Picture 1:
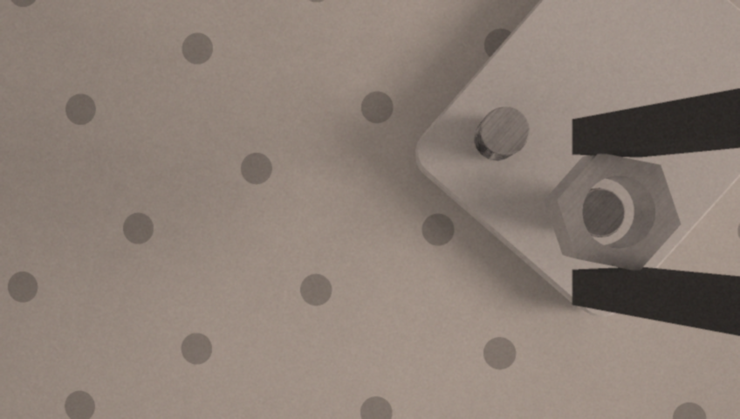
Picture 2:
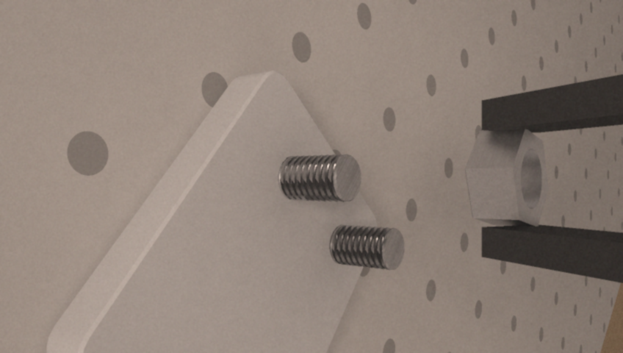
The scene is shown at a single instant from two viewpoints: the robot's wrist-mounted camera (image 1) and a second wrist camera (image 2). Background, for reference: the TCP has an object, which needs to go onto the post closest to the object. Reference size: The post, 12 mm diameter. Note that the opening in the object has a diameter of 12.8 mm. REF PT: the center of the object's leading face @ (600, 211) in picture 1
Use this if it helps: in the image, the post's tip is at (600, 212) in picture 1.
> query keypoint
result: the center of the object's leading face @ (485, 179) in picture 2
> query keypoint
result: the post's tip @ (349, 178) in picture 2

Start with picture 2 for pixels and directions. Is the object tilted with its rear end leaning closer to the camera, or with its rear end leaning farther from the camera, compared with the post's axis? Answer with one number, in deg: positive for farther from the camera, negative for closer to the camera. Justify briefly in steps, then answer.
Leading end at (485, 179)
10 mm back along its center line: (530, 178)
If it were straight, that would be at (531, 179)
The difference has a component of 0.5 px closer to the camera
At about 1.47 px/mm, that's 0.5 / 1.47 = 0.3 mm
Its rear end leans asin(0.3 / 10) = 2° that way, so its leading end points farther from the camera
So: -2

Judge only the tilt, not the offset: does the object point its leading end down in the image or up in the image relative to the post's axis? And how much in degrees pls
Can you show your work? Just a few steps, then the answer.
Leading end at (485, 179)
10 mm back along its center line: (530, 178)
If it were straight, that would be at (531, 179)
The difference has a component of 0.3 px up in the image
At about 4.71 px/mm, that's 0.3 / 4.71 = 0.1 mm
Its rear end leans asin(0.1 / 10) = 1° that way, so its leading end points down in the image
So: 1 degree down

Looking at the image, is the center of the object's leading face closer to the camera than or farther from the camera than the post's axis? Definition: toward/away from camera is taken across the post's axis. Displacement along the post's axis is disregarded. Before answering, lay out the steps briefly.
Picture 2: leading end at (485, 179), post at (349, 178)
Picture 1: leading end at (600, 211), post at (600, 212)
Let g be the gap along the axis, d the offset away from picture 2's camera, and s the offset downward in picture 2
s ≈ 0.2 mm
In picture 2 it looks 30.5 mm out along the axis: 0.82 g + 0.57 d = 30.5
In picture 1 it looks -0.1 mm out along the axis: 0.27 g - 0.96 d = -0.1
Solving: g = 31.1 mm, d = 8.8 mm
So: farther
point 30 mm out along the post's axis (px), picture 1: (645, 212)
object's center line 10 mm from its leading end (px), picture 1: (618, 212)
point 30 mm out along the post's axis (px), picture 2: (465, 178)
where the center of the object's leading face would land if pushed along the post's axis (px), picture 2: (368, 178)
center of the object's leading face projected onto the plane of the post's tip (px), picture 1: (563, 211)

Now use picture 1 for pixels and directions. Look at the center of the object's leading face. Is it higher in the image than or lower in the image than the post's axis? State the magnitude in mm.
0.2 mm higher
